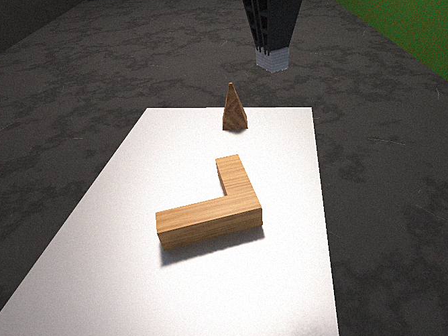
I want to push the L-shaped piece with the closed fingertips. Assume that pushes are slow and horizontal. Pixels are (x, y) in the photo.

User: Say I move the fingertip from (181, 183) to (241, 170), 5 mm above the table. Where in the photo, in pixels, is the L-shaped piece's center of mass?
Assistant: (220, 202)

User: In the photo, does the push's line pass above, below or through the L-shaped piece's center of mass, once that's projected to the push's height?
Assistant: Above it

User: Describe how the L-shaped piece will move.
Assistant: It slides, and turns clockwise by about 30° (seen from above).
